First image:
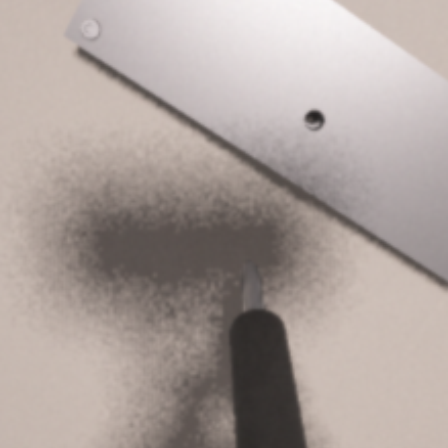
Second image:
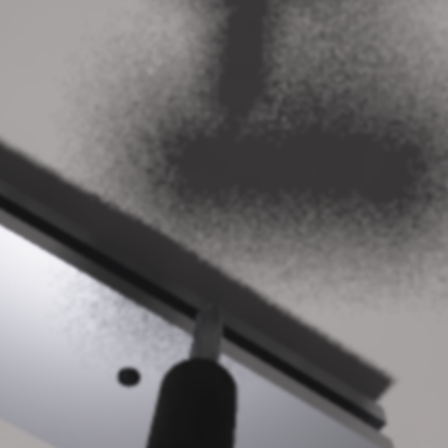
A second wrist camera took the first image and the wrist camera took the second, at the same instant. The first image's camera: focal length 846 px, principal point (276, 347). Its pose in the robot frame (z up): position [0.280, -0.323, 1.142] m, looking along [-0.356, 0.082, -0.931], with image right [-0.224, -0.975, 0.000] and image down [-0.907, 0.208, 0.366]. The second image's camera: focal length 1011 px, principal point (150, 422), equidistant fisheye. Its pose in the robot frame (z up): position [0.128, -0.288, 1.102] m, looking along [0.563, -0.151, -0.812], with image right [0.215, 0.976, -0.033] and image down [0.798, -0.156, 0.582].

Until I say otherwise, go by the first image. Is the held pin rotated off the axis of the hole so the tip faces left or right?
left

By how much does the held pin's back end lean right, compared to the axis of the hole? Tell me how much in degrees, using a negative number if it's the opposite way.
4

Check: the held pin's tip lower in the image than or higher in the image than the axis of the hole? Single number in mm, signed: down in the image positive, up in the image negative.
33

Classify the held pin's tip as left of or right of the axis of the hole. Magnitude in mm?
left, 17 mm

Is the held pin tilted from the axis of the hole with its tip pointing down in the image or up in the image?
up

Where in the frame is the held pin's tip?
(248, 260)

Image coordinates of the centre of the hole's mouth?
(314, 120)

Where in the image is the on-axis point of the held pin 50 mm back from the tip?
(260, 357)

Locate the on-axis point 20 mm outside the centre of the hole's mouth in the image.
(317, 129)

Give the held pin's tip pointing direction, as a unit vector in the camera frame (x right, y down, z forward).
[-0.08, -0.49, 0.87]

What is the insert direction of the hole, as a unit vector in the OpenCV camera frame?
[0.00, -0.37, 0.93]

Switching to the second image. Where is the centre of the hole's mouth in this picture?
(128, 377)

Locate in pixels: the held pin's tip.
(211, 305)

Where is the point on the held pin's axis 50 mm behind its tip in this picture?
(194, 422)

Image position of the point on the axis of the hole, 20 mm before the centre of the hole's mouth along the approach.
(124, 427)

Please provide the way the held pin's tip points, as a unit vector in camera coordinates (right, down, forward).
[0.11, -0.46, 0.88]

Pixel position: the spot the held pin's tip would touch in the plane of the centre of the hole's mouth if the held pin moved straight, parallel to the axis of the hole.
(209, 251)

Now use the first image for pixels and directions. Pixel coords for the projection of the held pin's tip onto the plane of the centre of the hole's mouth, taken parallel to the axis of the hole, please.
(251, 238)
